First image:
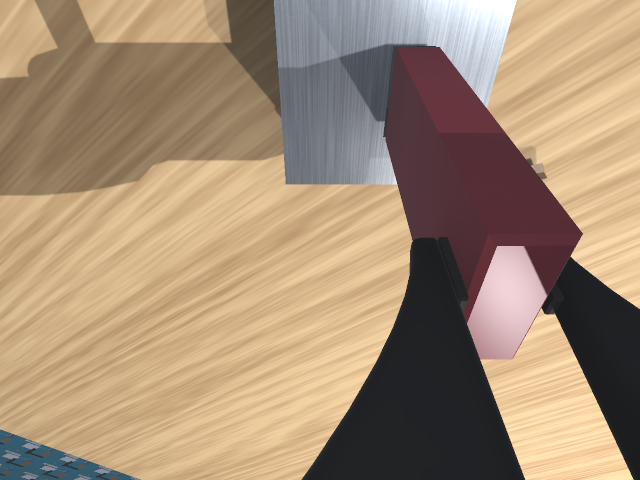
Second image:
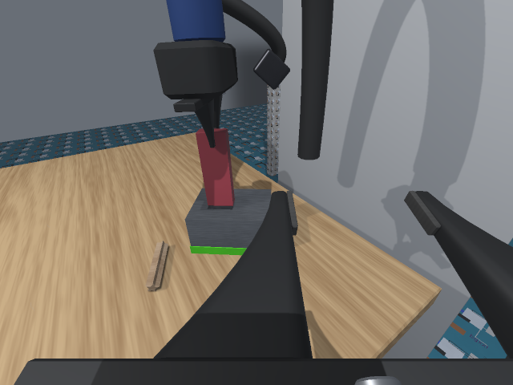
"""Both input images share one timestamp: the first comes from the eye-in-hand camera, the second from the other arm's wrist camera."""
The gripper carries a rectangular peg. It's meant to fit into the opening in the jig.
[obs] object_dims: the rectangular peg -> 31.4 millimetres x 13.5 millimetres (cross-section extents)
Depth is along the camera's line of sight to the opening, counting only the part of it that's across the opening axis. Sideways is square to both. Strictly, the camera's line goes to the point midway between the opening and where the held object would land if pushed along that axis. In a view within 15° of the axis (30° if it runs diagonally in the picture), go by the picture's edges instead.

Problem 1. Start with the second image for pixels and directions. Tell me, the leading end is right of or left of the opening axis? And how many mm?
right, 1.3 mm
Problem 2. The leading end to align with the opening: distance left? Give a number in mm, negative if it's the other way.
1.3
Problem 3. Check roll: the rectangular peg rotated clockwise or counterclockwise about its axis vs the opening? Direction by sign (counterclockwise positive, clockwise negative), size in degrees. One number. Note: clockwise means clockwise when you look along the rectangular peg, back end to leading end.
0
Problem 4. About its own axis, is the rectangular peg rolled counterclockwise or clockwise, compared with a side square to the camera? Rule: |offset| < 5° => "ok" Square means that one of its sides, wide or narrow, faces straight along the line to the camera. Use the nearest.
clockwise
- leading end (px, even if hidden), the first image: (409, 95)
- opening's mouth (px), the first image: (407, 94)
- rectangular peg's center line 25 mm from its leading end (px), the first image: (424, 128)
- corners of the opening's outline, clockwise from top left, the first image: (393, 46), (435, 46), (420, 137), (383, 137)
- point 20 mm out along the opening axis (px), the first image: (418, 119)
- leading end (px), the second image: (221, 203)
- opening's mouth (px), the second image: (220, 206)
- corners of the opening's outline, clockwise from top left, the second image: (209, 202), (234, 203), (232, 209), (207, 208)
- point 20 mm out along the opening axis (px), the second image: (219, 192)
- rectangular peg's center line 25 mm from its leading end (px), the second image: (219, 185)
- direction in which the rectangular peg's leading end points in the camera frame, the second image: [0.03, 0.86, 0.52]
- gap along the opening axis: 4.2 mm
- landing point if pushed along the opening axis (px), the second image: (221, 206)
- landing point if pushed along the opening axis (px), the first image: (407, 91)
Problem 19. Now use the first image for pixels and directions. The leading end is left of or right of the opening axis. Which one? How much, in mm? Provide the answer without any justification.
right, 0.6 mm
